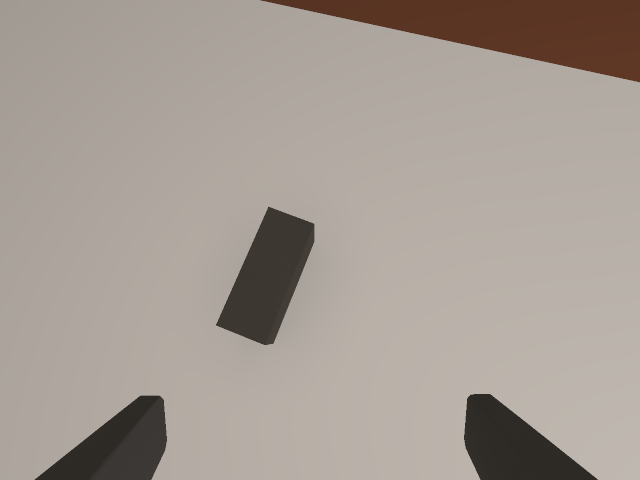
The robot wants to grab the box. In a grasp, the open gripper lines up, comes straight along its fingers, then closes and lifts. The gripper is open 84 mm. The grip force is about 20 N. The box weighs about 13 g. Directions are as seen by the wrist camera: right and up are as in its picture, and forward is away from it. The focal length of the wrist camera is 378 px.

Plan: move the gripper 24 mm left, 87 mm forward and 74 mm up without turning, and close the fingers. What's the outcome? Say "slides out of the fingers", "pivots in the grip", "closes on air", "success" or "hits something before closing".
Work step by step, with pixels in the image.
Open fingertips: (187, 194) and (352, 194)
Their height above the table: 27 mm
Way in: clear.
The fingers overlap it by 12 mm from their tips.
They meet a corner or a slope.
That's too steep for friction to hold.
Answer: slides out of the fingers

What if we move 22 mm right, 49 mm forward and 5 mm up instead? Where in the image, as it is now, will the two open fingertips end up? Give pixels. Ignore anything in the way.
(268, 350) and (472, 350)

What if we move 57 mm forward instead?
(219, 356) and (414, 355)

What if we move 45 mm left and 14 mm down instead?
(2, 468) and (304, 466)

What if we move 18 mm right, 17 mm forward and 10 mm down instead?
(242, 425) and (500, 424)

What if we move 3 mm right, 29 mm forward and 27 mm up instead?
(206, 304) and (441, 303)

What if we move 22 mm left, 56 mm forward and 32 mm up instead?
(166, 282) and (363, 281)
